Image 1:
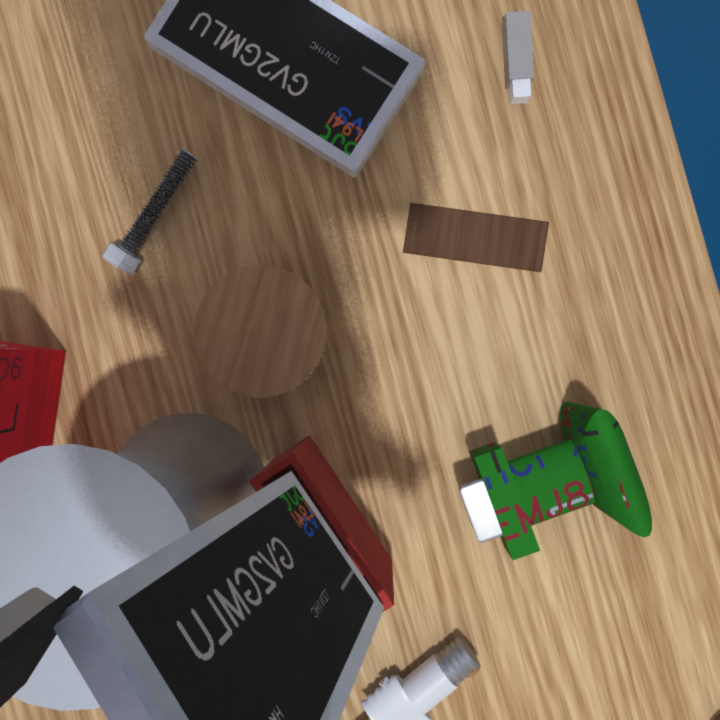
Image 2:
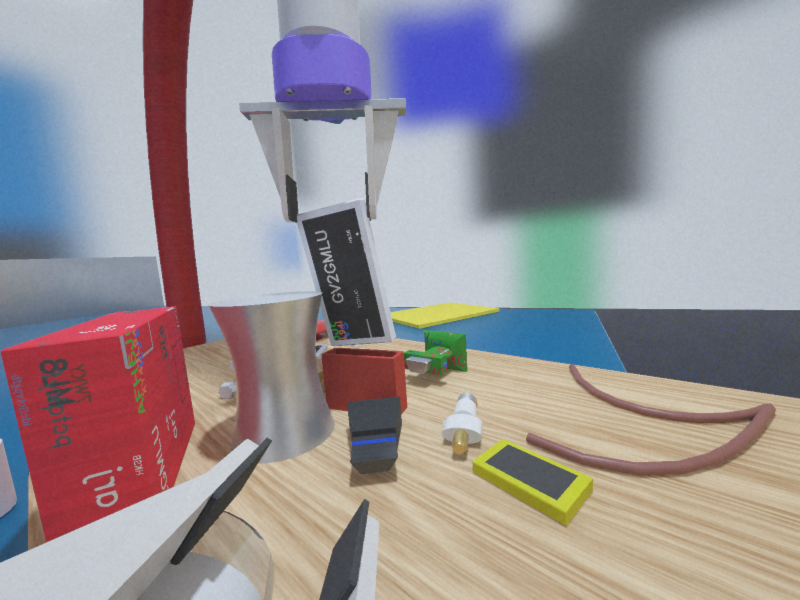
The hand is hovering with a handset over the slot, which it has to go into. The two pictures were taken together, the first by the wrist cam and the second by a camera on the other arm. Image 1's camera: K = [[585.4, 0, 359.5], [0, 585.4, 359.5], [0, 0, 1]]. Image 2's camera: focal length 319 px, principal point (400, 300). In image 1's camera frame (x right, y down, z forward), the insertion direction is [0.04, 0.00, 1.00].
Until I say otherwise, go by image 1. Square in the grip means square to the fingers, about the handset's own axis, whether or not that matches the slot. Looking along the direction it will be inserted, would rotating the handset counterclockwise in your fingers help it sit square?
Yes
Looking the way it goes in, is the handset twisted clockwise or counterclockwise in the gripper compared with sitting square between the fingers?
It's twisted clockwise in the gripper.
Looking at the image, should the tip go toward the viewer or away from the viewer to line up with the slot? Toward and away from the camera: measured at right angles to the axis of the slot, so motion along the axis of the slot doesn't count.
Away
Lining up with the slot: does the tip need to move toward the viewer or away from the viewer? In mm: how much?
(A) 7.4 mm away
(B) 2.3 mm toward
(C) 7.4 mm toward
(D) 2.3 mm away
D
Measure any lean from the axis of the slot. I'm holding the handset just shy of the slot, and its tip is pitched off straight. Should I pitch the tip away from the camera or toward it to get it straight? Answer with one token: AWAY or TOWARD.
AWAY
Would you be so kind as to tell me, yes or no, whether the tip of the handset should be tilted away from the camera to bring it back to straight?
Yes
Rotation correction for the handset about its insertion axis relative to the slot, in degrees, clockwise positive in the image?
+3
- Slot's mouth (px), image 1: (321, 543)
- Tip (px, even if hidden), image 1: (327, 544)
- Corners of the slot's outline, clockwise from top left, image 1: (260, 484), (290, 464), (382, 602), (351, 622)
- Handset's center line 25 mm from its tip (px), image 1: (302, 574)
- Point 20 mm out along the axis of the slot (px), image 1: (314, 564)
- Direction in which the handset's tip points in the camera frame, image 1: [0.21, -0.01, 0.98]
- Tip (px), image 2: (363, 342)
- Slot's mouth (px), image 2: (361, 352)
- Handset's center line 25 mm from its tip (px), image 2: (355, 310)
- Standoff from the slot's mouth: 6.5 mm
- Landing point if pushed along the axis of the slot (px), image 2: (363, 351)
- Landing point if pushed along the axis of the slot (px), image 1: (329, 538)
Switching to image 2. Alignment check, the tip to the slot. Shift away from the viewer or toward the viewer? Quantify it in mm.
2.6 mm toward
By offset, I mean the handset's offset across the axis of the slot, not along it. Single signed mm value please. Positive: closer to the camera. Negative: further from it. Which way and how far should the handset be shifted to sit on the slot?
2.6
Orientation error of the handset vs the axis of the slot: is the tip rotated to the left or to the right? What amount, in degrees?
9 deg right
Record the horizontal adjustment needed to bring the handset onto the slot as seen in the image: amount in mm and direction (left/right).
1.6 mm left
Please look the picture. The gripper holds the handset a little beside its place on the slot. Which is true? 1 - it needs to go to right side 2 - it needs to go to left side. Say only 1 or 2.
2
